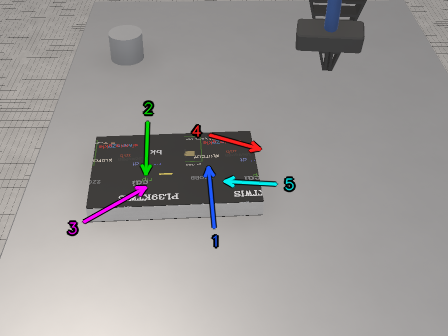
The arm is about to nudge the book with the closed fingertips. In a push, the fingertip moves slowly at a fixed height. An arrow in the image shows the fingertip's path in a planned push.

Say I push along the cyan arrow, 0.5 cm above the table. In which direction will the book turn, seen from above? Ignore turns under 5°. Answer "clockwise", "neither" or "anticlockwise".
neither
